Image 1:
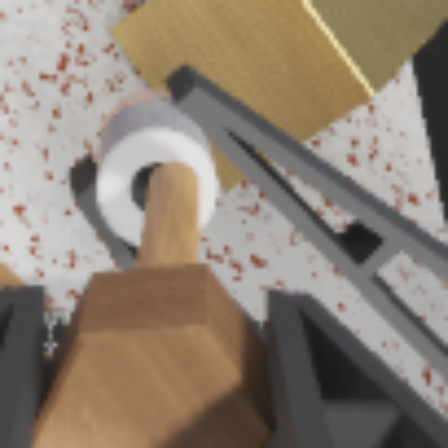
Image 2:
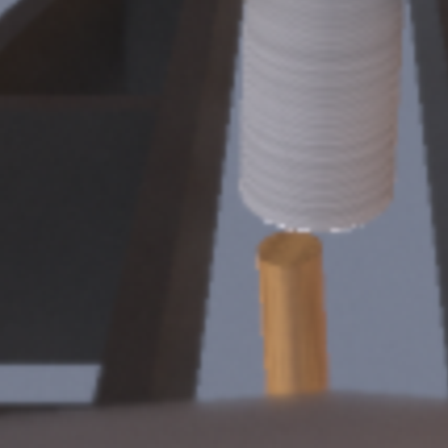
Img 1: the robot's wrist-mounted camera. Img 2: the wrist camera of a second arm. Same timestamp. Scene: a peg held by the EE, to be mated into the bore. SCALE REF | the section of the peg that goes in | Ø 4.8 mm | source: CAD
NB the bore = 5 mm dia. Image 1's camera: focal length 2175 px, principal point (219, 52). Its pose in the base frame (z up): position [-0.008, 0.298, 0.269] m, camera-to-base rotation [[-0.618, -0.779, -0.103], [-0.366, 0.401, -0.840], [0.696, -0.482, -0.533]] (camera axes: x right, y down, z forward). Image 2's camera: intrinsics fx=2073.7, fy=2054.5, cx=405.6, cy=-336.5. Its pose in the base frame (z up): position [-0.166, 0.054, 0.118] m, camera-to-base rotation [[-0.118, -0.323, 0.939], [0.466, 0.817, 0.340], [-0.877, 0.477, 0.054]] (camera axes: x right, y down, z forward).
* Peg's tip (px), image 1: (174, 186)
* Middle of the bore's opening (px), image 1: (157, 189)
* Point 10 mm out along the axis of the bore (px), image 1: (158, 207)
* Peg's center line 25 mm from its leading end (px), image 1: (167, 258)
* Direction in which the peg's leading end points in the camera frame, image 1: [0.00, -0.17, 0.99]
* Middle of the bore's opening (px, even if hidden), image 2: (316, 191)
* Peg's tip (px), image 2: (289, 248)
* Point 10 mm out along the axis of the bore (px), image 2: (312, 305)
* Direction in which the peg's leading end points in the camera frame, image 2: [-0.03, -0.95, -0.30]
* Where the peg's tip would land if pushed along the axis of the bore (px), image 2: (291, 193)
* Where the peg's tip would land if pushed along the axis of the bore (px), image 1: (173, 178)
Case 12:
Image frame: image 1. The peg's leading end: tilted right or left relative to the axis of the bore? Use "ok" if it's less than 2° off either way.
Right
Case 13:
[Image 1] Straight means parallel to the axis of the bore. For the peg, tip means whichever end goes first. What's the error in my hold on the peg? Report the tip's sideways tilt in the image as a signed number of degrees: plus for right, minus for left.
2°
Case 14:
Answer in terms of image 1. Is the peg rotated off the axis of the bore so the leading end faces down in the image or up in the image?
Up
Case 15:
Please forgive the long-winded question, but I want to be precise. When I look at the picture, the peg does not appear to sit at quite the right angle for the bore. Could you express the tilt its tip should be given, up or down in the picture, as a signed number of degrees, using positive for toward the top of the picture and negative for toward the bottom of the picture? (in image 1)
-4°
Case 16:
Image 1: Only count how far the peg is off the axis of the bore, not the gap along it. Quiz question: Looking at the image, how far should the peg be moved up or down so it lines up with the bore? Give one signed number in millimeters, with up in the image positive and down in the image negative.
-1.0 mm
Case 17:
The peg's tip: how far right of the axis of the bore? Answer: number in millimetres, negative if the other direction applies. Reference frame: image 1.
1.6
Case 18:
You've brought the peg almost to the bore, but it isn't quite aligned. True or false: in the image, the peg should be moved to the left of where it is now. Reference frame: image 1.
True
